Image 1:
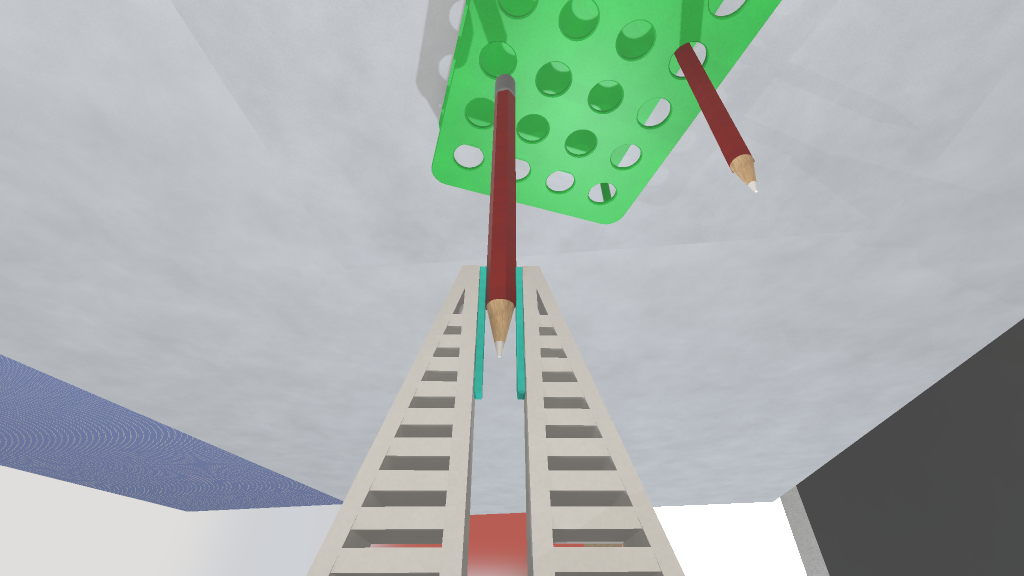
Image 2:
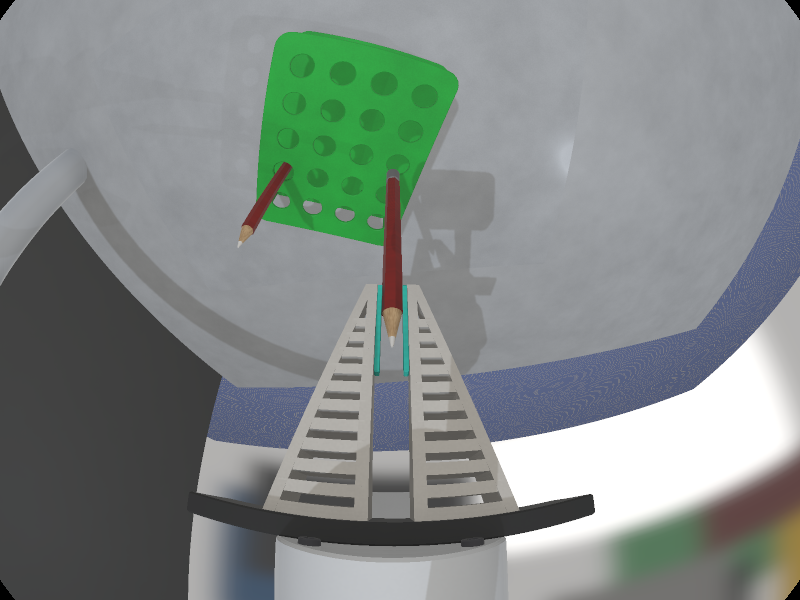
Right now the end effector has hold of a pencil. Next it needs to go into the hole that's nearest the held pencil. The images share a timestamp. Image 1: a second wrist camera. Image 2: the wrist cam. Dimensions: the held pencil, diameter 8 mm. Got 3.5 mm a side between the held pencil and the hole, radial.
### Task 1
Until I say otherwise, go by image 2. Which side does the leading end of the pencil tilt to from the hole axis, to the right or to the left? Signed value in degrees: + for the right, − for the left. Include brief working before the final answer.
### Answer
Leading end at (392, 173)
50 mm back along its center line: (392, 218)
If it were straight, that would be at (391, 218)
The difference has a component of 0.8 px to the right
At about 2.05 px/mm, that's 0.8 / 2.05 = 0.4 mm
Its back end leans asin(0.4 / 50) = 0° that way
Final answer: 0

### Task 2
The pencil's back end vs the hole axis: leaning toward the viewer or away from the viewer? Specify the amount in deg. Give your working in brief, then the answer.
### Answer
If it were straight, the pencil would be seen about 26° from end-on
It's seen about 26° from end-on
Its back end leans 26 - 26 = 0°
Final answer: 0°
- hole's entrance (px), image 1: (498, 61)
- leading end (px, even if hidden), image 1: (505, 82)
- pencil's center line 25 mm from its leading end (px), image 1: (504, 118)
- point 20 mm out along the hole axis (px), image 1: (497, 86)
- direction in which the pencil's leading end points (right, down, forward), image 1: [0.00, -0.80, 0.61]
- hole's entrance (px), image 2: (397, 165)
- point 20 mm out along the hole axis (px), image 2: (397, 178)
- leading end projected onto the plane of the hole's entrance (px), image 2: (393, 163)
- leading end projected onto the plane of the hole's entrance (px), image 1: (505, 63)

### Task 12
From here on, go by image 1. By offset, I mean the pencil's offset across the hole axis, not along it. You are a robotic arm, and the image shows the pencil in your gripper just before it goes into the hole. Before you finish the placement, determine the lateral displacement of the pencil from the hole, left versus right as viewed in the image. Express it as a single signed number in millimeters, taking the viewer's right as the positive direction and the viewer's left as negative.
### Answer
+3.1 mm

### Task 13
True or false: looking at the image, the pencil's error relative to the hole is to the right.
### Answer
True
